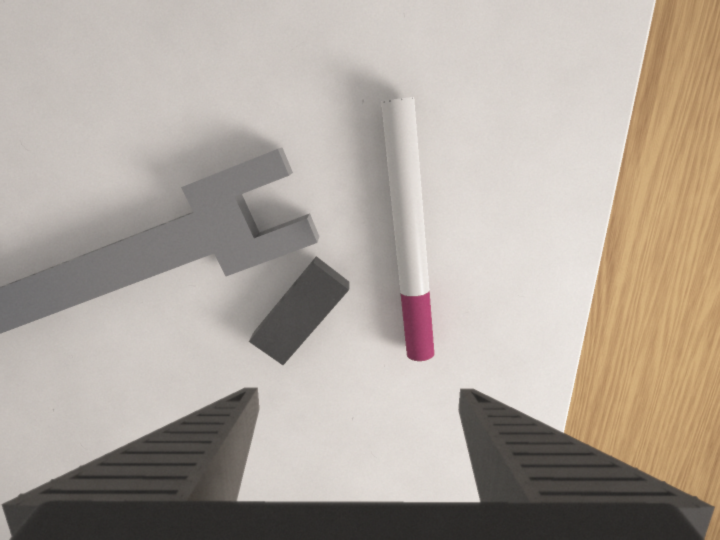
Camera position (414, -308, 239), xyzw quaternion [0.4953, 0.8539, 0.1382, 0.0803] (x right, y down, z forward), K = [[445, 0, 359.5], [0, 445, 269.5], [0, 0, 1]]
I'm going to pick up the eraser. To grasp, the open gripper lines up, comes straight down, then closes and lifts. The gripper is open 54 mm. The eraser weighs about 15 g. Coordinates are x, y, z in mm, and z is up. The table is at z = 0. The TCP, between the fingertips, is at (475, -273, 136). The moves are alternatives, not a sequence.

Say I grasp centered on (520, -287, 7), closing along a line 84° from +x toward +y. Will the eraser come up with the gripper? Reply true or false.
true

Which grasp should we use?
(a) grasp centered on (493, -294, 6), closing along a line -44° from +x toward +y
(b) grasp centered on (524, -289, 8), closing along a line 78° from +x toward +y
(b)

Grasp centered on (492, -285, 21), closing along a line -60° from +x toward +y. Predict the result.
The fingers miss it, and close on air.

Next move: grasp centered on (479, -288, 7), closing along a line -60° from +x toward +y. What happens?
A finger hits the wrench on the way in.

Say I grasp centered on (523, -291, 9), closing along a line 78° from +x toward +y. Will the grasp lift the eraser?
Yes

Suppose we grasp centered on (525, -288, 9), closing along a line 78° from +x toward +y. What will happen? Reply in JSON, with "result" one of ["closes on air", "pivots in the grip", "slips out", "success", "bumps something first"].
{"result": "success"}

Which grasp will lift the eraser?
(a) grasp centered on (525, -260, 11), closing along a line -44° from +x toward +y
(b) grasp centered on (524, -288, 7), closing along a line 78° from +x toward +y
(b)

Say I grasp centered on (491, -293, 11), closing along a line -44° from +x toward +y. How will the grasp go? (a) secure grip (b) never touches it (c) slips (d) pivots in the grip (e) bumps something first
c

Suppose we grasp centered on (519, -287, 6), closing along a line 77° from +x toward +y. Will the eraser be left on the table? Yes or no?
No
